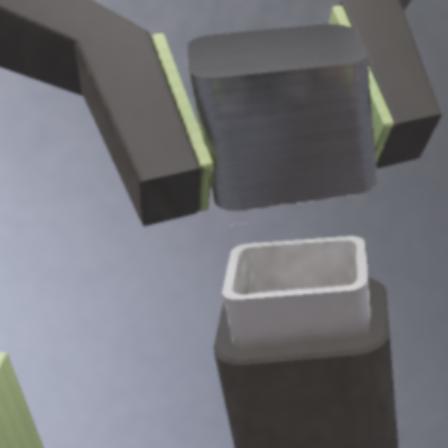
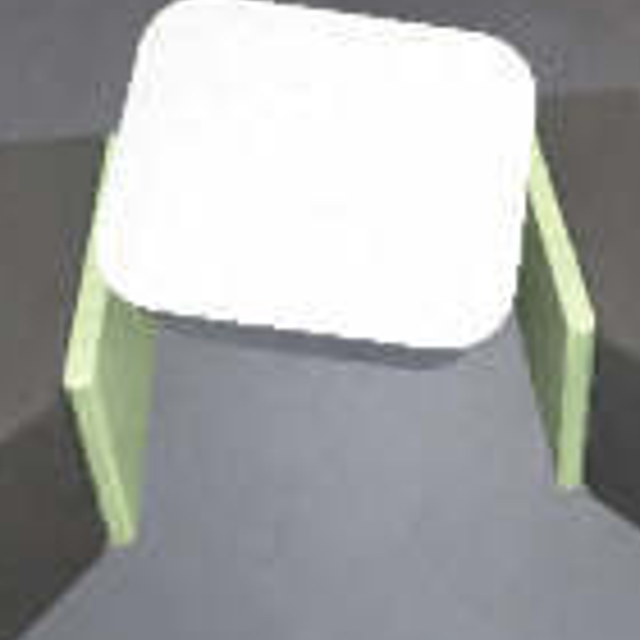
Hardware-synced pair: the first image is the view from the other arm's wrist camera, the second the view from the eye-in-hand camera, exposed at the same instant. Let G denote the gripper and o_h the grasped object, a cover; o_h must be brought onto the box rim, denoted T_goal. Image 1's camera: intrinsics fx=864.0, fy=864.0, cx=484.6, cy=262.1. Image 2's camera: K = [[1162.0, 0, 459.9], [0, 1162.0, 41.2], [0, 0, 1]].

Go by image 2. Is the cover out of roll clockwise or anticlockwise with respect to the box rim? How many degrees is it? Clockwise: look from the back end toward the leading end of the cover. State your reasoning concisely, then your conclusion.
Across its leading end, its midline runs from (170, 203) to (489, 248)
Matched to the box rim, that would run from (177, 179) to (484, 273)
So it's rolled about 9° anticlockwise
So: Anticlockwise, 9 degrees

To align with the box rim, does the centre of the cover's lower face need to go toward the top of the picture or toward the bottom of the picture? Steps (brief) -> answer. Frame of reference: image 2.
Leading end at (330, 226), box rim at (370, 151)
Gap along the axis ≈ 11.2 mm
Pushed straight on, it lands at (333, 248)
Its miss has a component of 98.3 px toward the bottom of the picture
Scale that way ≈ 11.24 px/mm
Offset = 98.3 / 11.24 = 8.7 mm
So: Up

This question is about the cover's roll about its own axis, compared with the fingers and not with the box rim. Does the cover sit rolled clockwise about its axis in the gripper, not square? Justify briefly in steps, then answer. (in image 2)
Across its leading end, its midline runs from (170, 203) to (489, 248)
Square in the fingers, that would run from (167, 242) to (488, 210)
So it's rolled about 14° clockwise
So: Yes

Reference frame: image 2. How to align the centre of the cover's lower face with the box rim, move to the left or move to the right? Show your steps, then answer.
Leading end at (330, 226), box rim at (370, 151)
Gap along the axis ≈ 11.2 mm
Pushed straight on, it lands at (333, 248)
Its miss has a component of 34.0 px to the left
Scale that way ≈ 11.4 px/mm
Offset = 34.0 / 11.4 = 3.0 mm
So: Right

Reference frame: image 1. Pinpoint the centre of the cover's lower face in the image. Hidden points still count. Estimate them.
(293, 175)

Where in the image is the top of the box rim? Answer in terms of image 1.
(296, 266)

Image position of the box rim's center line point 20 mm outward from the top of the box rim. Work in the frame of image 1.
(280, 149)

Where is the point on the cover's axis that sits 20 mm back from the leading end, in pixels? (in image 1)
(276, 53)

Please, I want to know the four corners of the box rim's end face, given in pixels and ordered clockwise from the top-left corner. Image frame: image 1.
(232, 245), (364, 235), (366, 288), (220, 300)

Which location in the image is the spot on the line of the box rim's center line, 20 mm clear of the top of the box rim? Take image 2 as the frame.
(373, 86)

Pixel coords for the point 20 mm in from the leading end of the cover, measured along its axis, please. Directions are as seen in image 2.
(323, 166)

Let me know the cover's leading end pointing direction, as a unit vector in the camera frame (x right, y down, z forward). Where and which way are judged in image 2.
[-0.08, 0.33, 0.94]

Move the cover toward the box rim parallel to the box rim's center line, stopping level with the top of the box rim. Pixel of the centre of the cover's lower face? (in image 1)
(301, 236)
